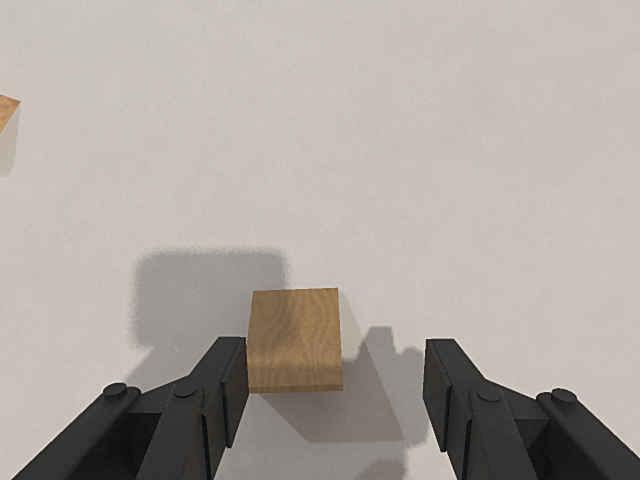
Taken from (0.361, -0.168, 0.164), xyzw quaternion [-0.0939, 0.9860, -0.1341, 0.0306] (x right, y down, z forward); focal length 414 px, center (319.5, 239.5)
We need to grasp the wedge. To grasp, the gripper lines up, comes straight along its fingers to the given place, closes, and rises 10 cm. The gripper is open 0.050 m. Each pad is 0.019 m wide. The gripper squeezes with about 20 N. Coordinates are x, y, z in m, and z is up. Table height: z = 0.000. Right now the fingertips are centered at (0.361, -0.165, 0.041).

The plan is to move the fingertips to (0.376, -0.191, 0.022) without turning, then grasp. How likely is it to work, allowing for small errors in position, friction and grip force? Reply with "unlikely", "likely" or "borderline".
unlikely
